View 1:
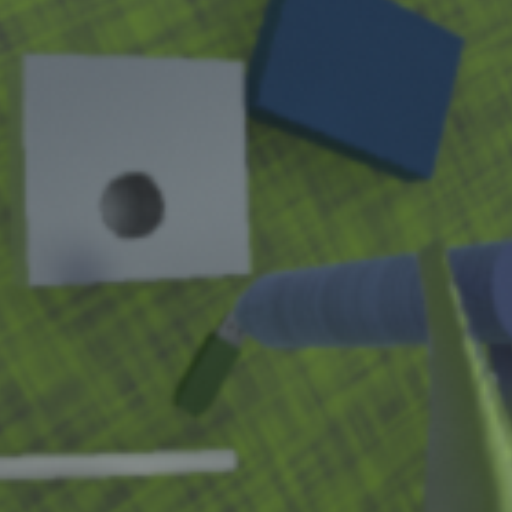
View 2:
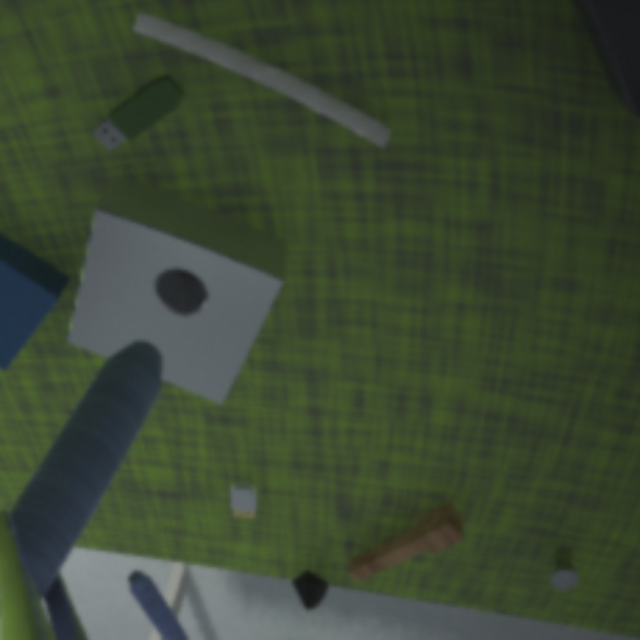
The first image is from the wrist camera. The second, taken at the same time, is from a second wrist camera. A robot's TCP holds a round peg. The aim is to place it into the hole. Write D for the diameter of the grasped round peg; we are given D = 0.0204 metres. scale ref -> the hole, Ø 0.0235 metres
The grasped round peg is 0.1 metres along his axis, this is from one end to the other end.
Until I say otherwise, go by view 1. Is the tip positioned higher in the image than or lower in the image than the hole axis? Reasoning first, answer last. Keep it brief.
Tip at [252, 312], hole at [134, 206]
Gap along the axis ≈ 87.3 mm
Pushed straight in, it lands at [152, 297]
Its miss has a component of 91.5 px toward the bottom of the picture
Scale that way ≈ 2.73 px/mm
Offset = 91.5 / 2.73 = 33.5 mm
So: Lower
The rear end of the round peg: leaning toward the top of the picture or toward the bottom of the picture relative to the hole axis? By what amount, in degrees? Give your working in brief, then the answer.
Tip at [252, 312]
50 mm back along its center line: [365, 303]
If it were straight, that would be at [344, 326]
The difference has a component of 22.0 px toward the top of the picture
At about 4.3 px/mm, that's 22.0 / 4.3 = 5.1 mm
Its rear end leans asin(5.1 / 50) = 6° that way, so its tip points toward the bottom of the picture
So: Up, 6°
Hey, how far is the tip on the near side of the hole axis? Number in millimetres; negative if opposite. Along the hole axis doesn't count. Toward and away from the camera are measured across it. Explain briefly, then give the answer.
View 1: tip at [252, 312], hole at [134, 206]
View 2: tip at [145, 354], hole at [180, 292]
Let g be the gap along the axis, d the offset away from view 1's camera, and s the offset downward in view 1
s ≈ 33.5 mm
In view 1 it looks 27.8 mm out along the axis: 0.3 g + 0.94 d - 0.16 s = 27.8
In view 2 it looks 23.6 mm out along the axis: 0.59 g - 0.06 d - 0.81 s = 23.6
Solving: g = 86.8 mm, d = 7.6 mm
So: -7.6
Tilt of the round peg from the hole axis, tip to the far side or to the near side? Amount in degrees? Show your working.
If it were straight, the round peg would be seen about 25° from end-on
It's seen about 32° from end-on
Its rear end leans 32 - 25 = 7° to the far side, so its tip points to the near side
So: Near side, 7°
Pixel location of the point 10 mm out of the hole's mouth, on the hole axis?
[143, 205]
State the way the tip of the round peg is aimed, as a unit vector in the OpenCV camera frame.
[-0.56, 0.06, 0.83]
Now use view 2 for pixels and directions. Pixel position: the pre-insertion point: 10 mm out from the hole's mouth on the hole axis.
[176, 304]
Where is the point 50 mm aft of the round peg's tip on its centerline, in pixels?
[81, 464]
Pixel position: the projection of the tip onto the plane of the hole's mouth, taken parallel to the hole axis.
[188, 228]
